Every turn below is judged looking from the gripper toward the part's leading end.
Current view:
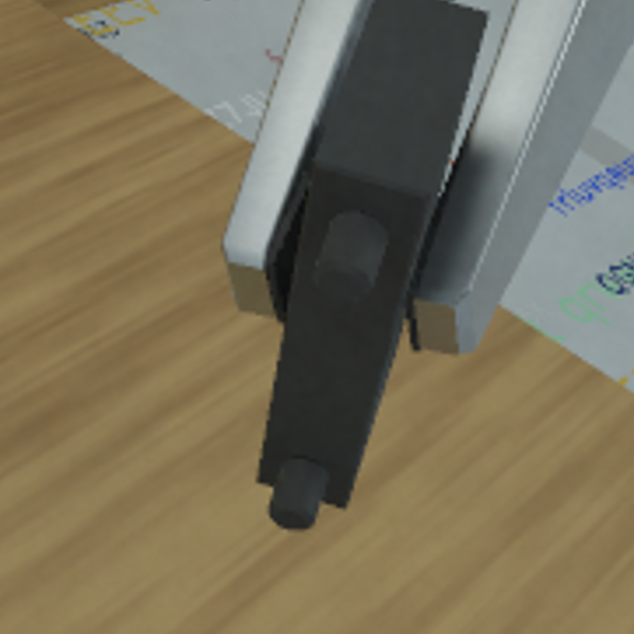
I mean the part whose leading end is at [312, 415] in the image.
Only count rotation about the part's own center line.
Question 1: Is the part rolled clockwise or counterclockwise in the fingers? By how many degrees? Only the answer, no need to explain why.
Counterclockwise, 14°

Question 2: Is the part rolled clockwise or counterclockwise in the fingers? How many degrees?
Counterclockwise, 14°
